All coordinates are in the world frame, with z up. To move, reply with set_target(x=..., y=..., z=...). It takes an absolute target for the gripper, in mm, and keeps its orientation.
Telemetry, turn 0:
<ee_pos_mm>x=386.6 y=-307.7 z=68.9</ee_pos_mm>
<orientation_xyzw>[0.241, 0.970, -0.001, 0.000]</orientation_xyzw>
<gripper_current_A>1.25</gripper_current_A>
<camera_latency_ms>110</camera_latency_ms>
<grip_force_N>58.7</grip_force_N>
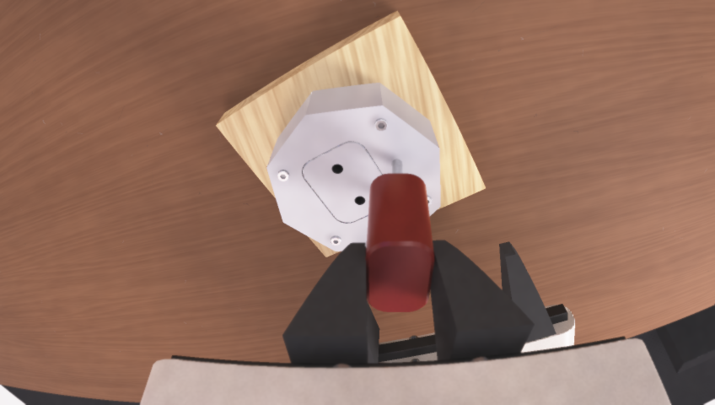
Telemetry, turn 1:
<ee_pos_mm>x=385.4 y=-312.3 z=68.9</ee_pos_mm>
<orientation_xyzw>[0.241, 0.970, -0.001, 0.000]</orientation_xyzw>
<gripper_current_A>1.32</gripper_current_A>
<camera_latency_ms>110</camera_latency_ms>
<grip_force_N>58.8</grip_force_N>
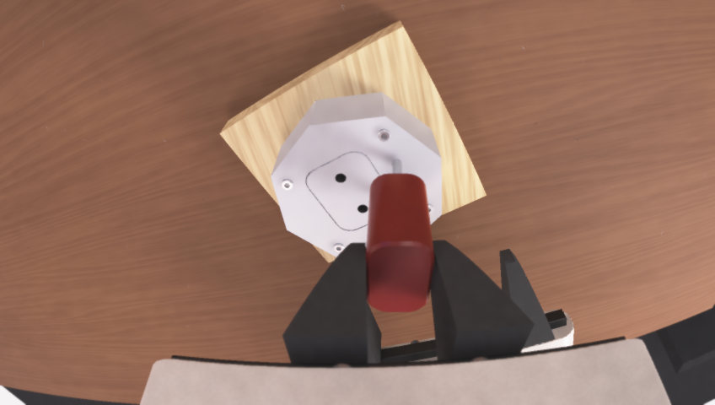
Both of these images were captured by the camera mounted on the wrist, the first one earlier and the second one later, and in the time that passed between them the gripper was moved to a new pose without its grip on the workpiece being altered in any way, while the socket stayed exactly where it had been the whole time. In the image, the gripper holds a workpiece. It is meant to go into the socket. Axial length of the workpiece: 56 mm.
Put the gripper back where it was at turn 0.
set_target(x=386.6, y=-307.7, z=68.9)
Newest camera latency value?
110 ms
